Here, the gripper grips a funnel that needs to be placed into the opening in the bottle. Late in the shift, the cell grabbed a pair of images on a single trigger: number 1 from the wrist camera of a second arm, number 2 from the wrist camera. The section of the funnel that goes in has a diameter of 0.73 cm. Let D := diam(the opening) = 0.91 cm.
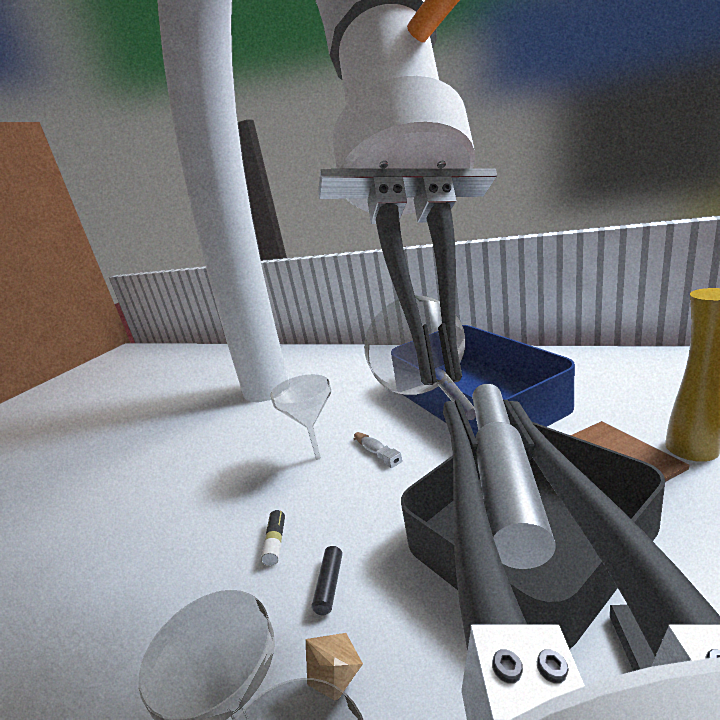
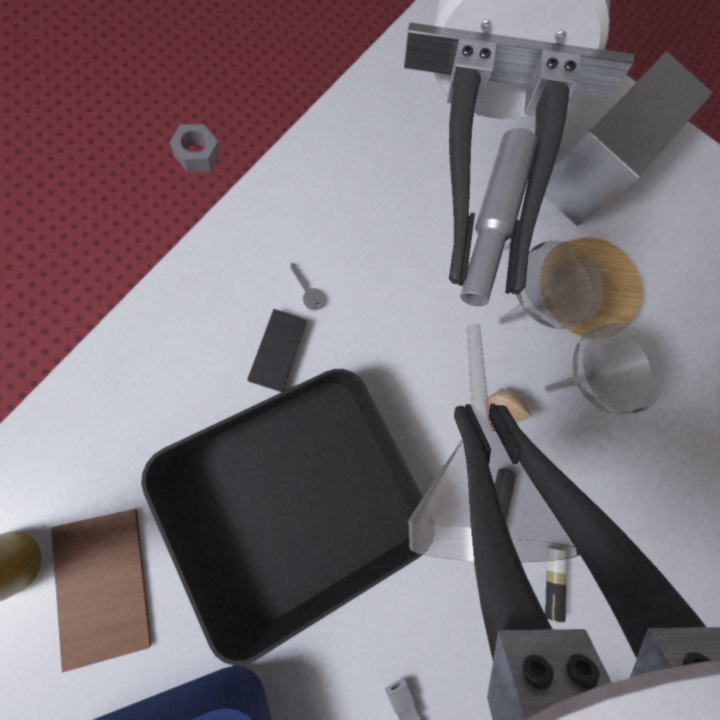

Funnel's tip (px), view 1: (471, 414)
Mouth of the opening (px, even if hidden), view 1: (486, 395)
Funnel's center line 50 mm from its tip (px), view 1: (433, 368)
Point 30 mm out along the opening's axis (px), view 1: (479, 365)
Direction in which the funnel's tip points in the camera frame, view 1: [0.20, 0.39, -0.90]
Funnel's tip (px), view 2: (473, 326)
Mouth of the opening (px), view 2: (473, 299)
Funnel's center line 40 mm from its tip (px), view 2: (481, 419)
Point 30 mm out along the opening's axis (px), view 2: (454, 367)
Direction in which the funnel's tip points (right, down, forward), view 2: [-0.01, -0.97, 0.26]
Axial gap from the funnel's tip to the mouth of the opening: 5 mm
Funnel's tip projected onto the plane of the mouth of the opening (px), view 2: (476, 315)
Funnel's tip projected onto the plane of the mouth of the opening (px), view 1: (472, 420)
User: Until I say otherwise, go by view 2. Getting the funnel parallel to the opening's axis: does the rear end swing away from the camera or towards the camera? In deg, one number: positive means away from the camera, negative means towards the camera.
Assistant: -4
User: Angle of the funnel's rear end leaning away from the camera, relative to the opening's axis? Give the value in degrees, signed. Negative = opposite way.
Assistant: +4
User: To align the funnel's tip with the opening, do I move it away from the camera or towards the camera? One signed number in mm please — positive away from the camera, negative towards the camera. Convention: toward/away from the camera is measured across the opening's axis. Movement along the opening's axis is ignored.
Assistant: -13
